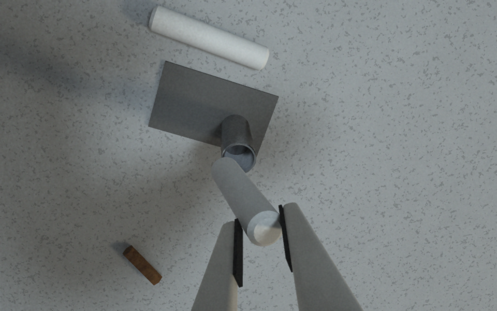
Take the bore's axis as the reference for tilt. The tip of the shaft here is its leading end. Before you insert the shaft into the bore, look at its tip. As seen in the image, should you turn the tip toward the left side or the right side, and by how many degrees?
The right side, 13 degrees
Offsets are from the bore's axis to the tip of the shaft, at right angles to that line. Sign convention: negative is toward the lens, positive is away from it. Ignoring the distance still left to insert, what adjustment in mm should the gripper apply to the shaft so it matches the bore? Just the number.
-1.0
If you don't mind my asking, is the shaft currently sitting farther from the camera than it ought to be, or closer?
farther
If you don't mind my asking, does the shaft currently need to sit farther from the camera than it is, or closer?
closer
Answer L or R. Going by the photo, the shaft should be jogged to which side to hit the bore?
R
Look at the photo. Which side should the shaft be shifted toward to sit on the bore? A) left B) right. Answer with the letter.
B
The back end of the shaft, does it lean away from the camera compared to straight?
No
